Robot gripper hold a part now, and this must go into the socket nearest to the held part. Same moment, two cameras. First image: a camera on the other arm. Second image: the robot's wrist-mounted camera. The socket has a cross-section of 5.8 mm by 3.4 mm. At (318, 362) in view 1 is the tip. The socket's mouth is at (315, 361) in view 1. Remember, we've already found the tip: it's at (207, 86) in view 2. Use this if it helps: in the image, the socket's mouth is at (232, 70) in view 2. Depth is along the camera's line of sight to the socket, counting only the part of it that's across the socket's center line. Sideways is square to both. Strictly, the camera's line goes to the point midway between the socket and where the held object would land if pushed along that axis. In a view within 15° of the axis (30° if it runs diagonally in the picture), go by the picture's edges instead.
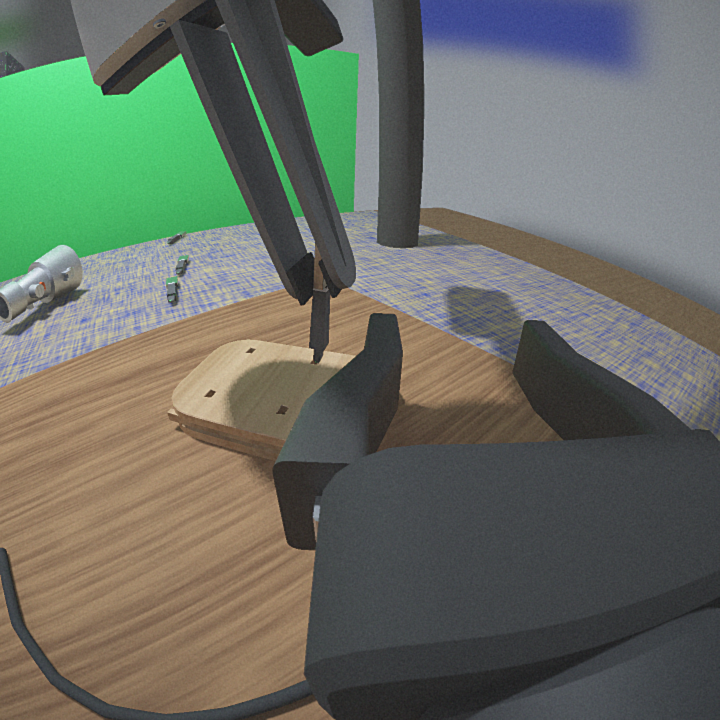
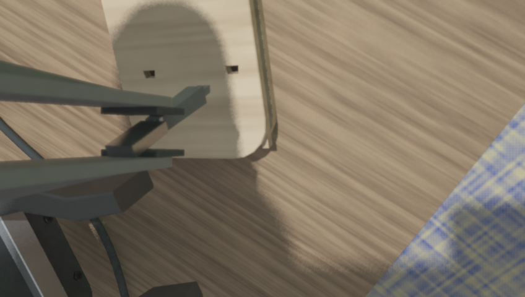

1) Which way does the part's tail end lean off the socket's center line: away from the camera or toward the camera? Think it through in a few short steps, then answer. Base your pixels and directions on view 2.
Tip at (207, 86)
50 mm back along its center line: (134, 141)
If it were straight, that would be at (136, 129)
The difference has a component of 8.7 px away from the camera
At about 2.43 px/mm, that's 8.7 / 2.43 = 3.6 mm
Its tail end leans asin(3.6 / 50) = 4° that way, so its tip points toward the camera
Answer: Away

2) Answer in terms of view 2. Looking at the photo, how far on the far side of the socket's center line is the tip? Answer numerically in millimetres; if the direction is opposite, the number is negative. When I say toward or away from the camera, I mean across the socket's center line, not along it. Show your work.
View 2: tip at (207, 86), socket at (232, 70)
View 1: tip at (318, 362), socket at (315, 361)
Let g be the gap along the axis, d the offset away from view 2's camera, and s the offset downward in view 2
s ≈ 0.6 mm
In view 2 it looks 11.7 mm out along the axis: 0.47 g + 0.88 d = 11.7
In view 1 it looks -0.4 mm out along the axis: 0.85 g - 0.53 d + 0.04 s = -0.4
Solving: g = 5.8 mm, d = 10.2 mm
Answer: +10.2
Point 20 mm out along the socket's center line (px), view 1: (314, 324)
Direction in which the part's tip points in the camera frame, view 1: [-0.10, 0.81, 0.57]
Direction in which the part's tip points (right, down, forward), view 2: [0.38, -0.45, 0.81]
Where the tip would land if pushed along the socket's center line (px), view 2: (214, 82)
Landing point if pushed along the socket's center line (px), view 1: (318, 372)
